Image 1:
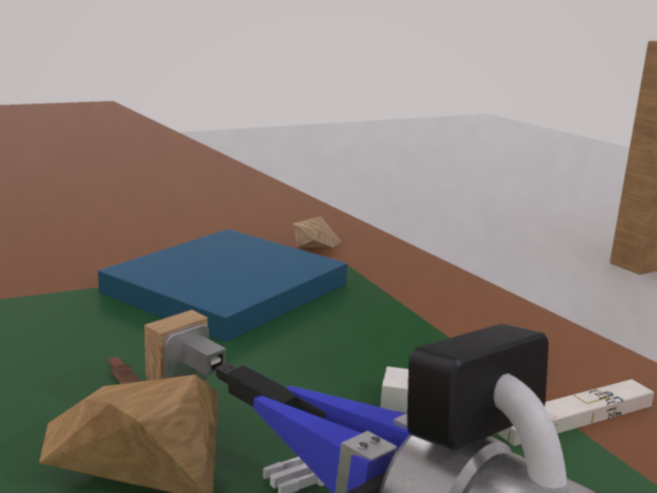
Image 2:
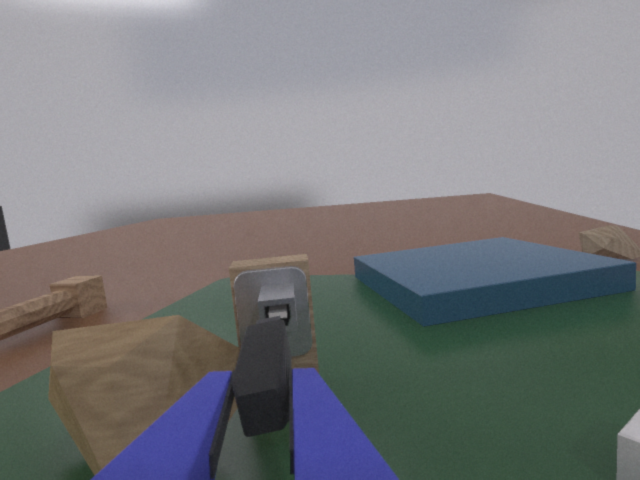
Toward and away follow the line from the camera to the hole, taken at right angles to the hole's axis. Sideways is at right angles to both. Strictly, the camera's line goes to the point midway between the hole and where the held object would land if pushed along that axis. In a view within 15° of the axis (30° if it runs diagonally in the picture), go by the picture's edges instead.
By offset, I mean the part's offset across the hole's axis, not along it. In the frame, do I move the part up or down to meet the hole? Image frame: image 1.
up

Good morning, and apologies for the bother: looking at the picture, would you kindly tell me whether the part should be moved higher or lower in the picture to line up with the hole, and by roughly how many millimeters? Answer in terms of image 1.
Higher, by 2.7 mm

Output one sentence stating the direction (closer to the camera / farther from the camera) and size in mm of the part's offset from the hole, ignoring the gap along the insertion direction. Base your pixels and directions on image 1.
The part is 1.0 mm closer to the camera.

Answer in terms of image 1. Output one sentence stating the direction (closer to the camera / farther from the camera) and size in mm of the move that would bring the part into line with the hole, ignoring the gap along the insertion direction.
Move it 1.0 mm farther from the camera.

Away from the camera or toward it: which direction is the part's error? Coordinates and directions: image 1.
Toward the camera.

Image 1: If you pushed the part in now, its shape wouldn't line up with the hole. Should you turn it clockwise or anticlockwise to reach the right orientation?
Turn it clockwise.

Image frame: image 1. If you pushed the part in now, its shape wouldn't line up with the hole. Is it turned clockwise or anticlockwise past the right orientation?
It's turned anticlockwise past it.
